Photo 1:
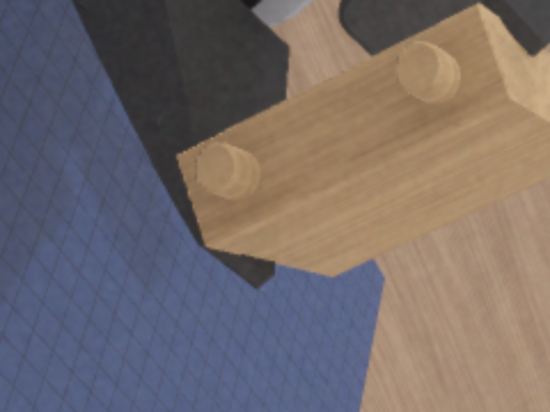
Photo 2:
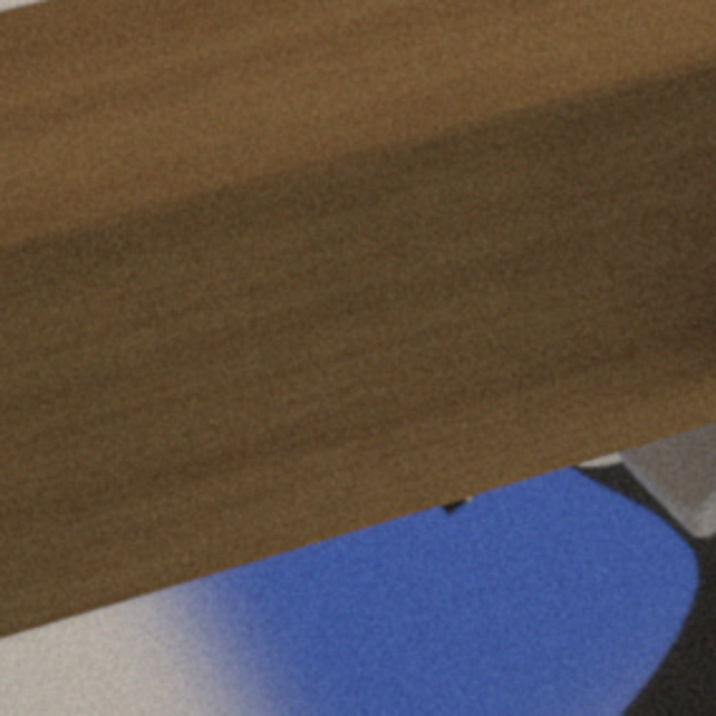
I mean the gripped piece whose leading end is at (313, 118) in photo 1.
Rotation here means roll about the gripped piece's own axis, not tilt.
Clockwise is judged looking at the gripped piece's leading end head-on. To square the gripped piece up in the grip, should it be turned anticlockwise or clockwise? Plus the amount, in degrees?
anticlockwise, 15°
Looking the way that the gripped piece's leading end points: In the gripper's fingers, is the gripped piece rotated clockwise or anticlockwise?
anticlockwise
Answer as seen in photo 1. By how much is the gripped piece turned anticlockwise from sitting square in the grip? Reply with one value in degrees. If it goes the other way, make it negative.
-15
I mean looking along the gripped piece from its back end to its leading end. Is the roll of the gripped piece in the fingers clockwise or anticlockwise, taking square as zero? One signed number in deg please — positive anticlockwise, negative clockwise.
15
